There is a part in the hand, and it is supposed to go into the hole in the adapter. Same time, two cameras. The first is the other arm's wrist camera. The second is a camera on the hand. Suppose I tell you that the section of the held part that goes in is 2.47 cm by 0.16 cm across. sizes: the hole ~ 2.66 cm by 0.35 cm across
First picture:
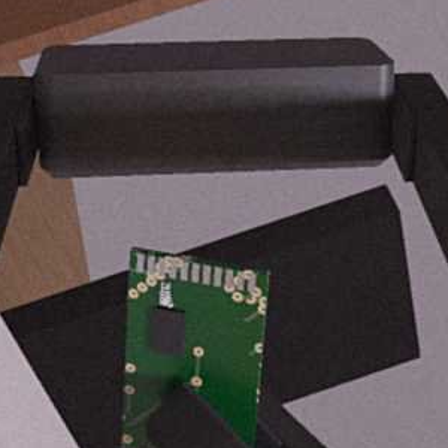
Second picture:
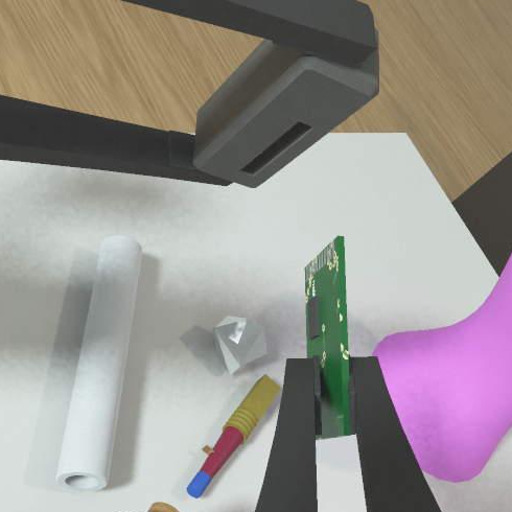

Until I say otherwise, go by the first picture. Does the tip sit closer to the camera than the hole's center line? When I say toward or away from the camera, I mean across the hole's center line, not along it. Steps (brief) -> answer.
The first picture: tip at (199, 259), hole at (178, 150)
The second picture: tip at (323, 252), hole at (274, 151)
Let g be the gap along the axis, d the offset away from the first picture's camera, and s the offset to the right in the first picture
s ≈ 3.2 mm
In the first picture it looks 18.9 mm out along the axis: 0.95 g - 0.32 d = 18.9
In the second picture it looks 12.2 mm across the axis (right is positive): 0.89 d + 0.45 s = 12.2
Solving: g = 24.0 mm, d = 12.1 mm
Final answer: no
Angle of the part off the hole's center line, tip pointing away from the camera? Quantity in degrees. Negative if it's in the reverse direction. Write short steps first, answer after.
Tip at (199, 259)
20 mm back along its center line: (192, 358)
If it were straight, that would be at (200, 364)
The difference has a component of 6.0 px farther from the camera
At about 2.91 px/mm, that's 6.0 / 2.91 = 2.1 mm
Its rear end leans asin(2.1 / 20) = 6° that way, so its tip points closer to the camera
Final answer: -6
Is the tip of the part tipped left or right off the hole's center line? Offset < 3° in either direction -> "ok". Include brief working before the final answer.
Tip at (199, 259)
20 mm back along its center line: (192, 358)
If it were straight, that would be at (200, 364)
The difference has a component of 7.5 px left
At about 5.59 px/mm, that's 7.5 / 5.59 = 1.3 mm
Its rear end leans asin(1.3 / 20) = 4° that way, so its tip points right
Final answer: right
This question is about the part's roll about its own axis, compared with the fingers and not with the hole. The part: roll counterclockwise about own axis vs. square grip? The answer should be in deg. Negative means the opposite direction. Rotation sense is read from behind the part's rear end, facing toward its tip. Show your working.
Across its tip, its midline runs from (131, 248) to (268, 271)
Square in the fingers, that would run from (140, 238) to (262, 282)
So it's rolled about 17° clockwise
Final answer: -17
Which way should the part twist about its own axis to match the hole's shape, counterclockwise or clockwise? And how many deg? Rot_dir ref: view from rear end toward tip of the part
clockwise, 17°
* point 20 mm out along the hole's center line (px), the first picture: (180, 268)
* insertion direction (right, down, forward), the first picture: [-0.01, -0.98, -0.20]
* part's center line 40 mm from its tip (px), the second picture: (328, 429)
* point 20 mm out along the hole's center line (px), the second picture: (270, 228)
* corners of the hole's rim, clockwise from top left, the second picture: (240, 171), (299, 122), (312, 128), (252, 175)
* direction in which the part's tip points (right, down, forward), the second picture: [-0.03, -0.98, 0.21]
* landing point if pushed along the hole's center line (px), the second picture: (325, 160)
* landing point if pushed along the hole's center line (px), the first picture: (197, 127)
